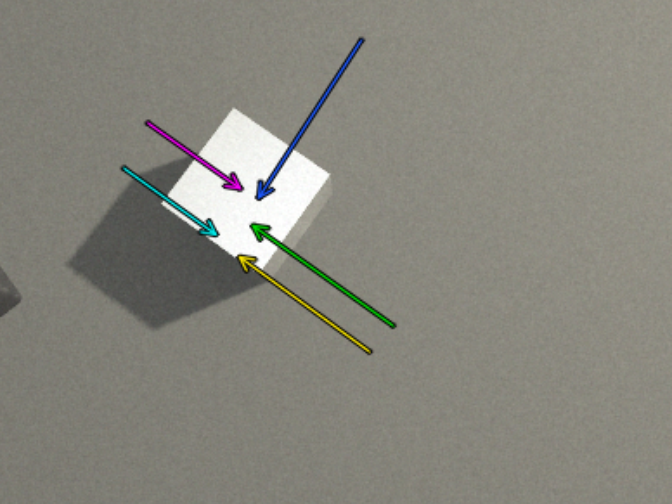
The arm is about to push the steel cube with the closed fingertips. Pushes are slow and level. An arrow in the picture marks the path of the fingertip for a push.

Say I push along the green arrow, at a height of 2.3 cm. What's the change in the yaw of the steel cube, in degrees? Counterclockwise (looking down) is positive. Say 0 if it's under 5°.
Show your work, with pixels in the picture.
The push goes from (393, 325) to (253, 225).
In the picture, it goes mostly left.
The center of mass is at (252, 198).
The push's line passes below the center of mass.
Pushing left, below the center of mass, turns it clockwise.
Answer: -18
